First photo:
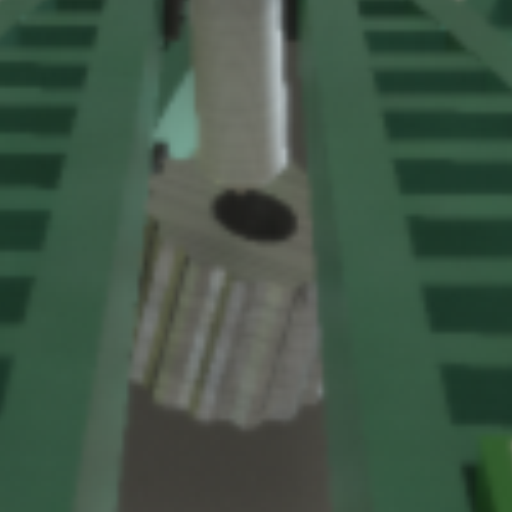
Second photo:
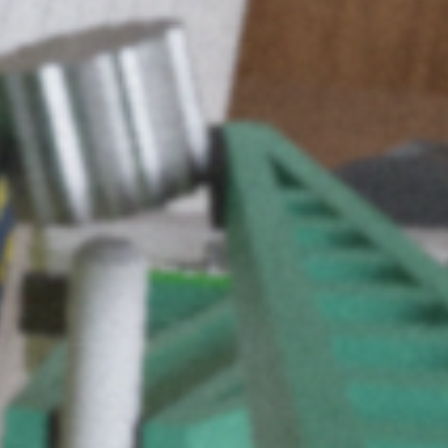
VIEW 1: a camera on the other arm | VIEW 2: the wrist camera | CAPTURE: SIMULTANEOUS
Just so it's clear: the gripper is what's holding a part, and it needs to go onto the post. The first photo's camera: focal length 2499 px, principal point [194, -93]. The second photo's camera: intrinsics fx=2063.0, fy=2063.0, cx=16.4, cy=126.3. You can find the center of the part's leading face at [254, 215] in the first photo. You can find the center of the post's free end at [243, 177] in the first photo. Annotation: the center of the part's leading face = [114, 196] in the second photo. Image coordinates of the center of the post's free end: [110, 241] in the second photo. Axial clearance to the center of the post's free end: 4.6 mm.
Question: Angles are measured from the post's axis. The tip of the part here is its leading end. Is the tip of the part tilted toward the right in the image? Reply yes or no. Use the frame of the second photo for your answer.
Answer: yes
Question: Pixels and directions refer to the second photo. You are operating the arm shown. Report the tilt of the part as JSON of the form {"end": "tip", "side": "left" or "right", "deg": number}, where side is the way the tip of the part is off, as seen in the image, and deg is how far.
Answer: {"end": "tip", "side": "right", "deg": 15.9}
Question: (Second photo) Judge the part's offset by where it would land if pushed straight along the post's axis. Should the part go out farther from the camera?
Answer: Yes
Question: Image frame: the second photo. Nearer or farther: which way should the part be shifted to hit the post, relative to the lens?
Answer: Farther
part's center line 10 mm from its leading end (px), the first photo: [225, 319]
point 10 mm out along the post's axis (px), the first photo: [248, 292]
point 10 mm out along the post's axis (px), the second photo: [117, 127]
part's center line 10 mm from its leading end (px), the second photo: [88, 80]
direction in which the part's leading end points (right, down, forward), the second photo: [0.22, 0.96, 0.20]
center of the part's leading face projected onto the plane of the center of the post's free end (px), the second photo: [110, 249]
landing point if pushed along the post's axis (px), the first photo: [252, 161]
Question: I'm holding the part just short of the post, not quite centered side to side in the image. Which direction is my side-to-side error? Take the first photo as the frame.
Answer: Rightward.
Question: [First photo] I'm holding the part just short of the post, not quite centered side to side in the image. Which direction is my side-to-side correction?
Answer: Leftward.
